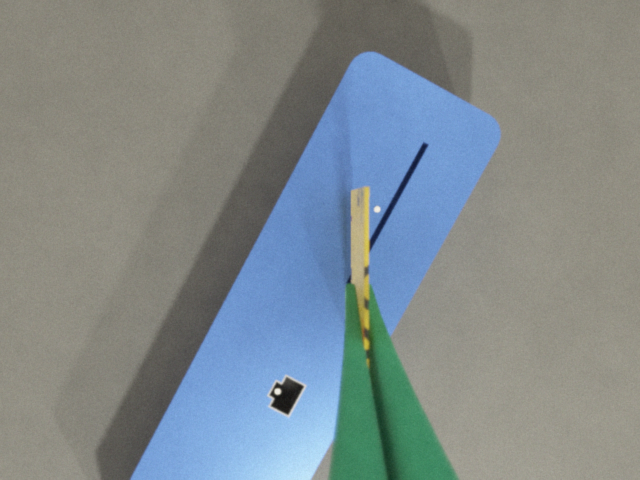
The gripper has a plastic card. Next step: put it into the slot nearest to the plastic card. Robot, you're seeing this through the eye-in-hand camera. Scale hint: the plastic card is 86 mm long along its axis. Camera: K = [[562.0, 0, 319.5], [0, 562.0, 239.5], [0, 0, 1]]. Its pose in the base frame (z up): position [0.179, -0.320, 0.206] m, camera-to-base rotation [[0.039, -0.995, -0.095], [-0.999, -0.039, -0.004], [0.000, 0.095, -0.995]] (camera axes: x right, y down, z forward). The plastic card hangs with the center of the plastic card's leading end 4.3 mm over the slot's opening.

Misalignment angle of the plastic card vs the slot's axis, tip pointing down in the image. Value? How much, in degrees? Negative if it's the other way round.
1
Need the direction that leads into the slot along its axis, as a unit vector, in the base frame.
[0.00, 0.00, -1.00]
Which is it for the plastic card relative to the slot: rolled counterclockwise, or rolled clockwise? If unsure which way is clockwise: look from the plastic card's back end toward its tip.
Counterclockwise
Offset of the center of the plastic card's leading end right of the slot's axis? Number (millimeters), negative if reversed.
-12.1
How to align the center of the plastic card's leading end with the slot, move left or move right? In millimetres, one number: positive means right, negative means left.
12.1
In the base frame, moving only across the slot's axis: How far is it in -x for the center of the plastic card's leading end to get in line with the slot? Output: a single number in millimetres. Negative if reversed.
-19.2
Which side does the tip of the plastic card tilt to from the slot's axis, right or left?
Right
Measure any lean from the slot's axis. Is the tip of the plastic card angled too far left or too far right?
Too far right
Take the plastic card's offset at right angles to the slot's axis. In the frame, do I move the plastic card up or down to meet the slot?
up
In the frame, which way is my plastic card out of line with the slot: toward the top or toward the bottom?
bottom
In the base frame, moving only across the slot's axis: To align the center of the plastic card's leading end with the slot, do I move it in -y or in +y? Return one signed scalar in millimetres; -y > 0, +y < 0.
11.4
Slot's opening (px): (386, 214)
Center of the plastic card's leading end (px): (352, 270)
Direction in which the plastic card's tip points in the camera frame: [0.03, -0.08, 1.00]
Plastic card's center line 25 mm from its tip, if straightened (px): (356, 282)
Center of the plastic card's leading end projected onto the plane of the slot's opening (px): (351, 268)
